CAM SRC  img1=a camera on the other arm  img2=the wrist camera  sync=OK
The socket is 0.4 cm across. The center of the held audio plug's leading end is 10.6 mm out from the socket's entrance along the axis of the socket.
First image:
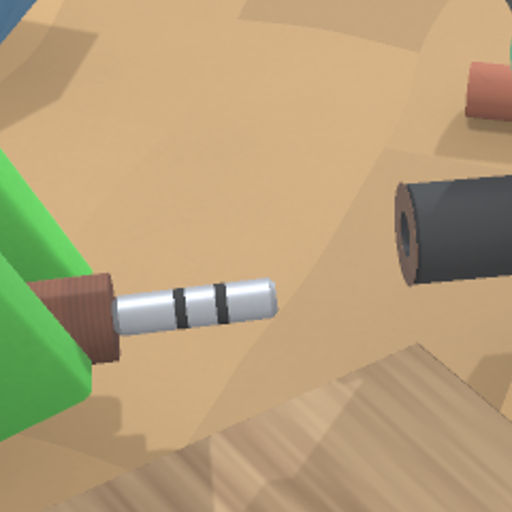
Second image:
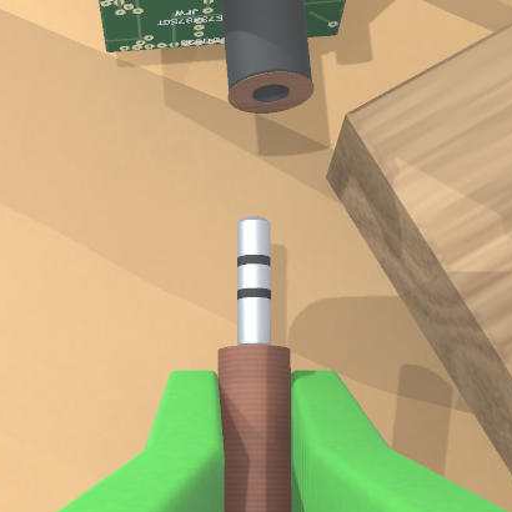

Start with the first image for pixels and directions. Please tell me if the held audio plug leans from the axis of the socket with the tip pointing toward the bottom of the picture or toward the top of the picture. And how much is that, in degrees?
Up, 1.6°
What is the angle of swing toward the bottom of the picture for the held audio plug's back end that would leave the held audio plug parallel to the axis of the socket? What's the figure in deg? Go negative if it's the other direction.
-1.6
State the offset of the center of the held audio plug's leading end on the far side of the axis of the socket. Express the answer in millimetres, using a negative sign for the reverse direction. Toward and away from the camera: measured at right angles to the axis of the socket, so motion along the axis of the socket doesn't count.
6.0
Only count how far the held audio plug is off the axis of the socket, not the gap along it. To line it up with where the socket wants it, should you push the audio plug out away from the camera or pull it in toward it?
Pull in
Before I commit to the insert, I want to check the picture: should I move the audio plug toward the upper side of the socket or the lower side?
Move it toward the upper side in the picture.
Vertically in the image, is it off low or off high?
Low
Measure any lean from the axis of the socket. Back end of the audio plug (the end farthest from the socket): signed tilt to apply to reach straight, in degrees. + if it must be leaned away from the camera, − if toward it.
-6.8°
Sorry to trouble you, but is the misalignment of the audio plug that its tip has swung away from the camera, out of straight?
No
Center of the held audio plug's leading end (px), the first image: [276, 297]
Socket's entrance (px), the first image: [405, 234]
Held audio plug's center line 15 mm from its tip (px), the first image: [102, 318]
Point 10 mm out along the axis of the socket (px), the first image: [287, 245]
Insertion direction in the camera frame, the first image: [0.99, -0.09, 0.15]
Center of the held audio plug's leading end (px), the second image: [253, 219]
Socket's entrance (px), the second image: [270, 93]
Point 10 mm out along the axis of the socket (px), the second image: [279, 187]
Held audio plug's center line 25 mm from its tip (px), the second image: [254, 454]
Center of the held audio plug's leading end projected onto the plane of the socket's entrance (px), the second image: [245, 125]
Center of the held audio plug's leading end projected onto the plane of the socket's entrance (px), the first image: [397, 285]
